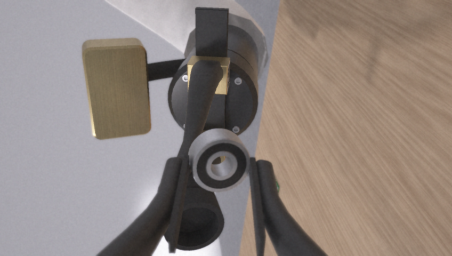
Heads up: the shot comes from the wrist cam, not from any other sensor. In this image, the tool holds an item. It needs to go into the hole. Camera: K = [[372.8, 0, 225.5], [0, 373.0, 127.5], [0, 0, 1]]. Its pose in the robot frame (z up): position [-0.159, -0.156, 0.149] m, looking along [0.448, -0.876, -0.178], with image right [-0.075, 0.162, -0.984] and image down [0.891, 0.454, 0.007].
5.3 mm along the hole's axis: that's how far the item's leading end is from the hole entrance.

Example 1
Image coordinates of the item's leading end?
[216, 154]
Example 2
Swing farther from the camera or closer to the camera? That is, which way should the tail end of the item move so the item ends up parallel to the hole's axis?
farther
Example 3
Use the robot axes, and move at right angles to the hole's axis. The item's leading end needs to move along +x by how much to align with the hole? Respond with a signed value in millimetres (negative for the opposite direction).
34.5
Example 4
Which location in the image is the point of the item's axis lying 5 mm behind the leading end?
[219, 161]
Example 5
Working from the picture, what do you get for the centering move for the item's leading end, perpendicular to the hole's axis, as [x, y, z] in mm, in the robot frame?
[34.5, 0.5, 4.9]
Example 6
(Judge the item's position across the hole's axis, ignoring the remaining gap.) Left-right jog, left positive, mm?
15.4 mm
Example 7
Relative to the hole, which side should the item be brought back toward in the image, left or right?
Left
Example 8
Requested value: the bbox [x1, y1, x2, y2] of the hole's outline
[169, 207, 218, 246]
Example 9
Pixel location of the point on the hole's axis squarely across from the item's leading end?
[197, 237]
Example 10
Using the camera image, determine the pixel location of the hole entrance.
[194, 227]
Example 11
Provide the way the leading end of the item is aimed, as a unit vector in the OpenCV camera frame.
[-0.23, -0.37, 0.90]
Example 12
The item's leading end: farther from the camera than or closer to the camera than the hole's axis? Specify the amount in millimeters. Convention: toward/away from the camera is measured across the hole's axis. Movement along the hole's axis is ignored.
closer, 31.3 mm
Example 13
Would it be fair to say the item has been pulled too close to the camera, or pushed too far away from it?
pulled
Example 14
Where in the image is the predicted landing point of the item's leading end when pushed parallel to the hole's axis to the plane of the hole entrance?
[212, 146]
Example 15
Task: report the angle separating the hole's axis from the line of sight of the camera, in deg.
43 deg
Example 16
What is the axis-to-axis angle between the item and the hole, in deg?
6 deg
